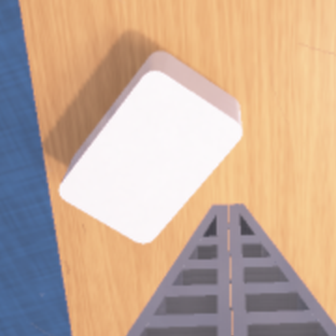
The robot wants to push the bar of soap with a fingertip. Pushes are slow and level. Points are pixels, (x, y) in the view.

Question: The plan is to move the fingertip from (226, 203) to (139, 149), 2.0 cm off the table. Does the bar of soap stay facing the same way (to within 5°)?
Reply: Yes
